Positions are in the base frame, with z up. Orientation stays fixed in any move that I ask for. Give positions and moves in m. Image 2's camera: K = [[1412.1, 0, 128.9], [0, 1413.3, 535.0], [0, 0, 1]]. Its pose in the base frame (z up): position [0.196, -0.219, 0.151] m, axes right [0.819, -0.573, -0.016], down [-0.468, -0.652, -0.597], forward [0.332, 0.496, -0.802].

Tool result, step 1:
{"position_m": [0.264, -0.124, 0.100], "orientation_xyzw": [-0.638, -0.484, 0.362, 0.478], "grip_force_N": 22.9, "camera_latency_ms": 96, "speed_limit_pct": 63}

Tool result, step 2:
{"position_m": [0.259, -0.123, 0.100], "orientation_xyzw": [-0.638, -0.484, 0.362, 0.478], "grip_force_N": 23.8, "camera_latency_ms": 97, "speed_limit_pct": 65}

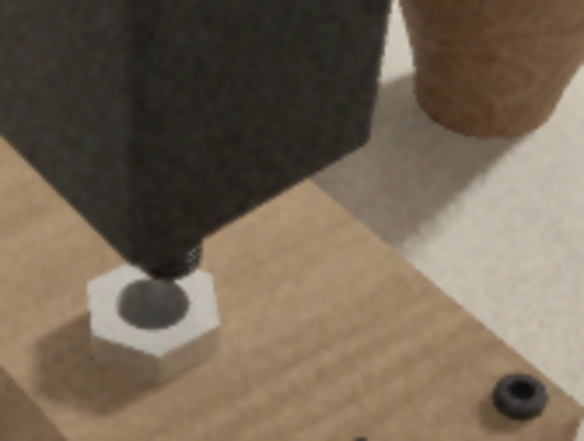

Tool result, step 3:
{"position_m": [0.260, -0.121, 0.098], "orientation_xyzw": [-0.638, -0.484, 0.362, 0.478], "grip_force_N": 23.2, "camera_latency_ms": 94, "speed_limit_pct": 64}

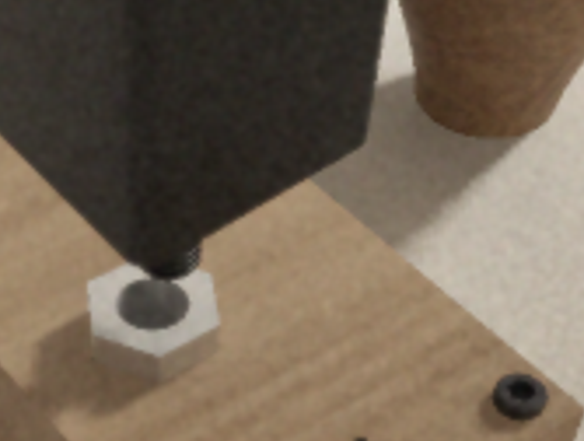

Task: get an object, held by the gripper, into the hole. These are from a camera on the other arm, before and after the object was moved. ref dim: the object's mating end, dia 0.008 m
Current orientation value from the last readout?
[-0.638, -0.484, 0.362, 0.478]

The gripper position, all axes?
[0.260, -0.121, 0.098]
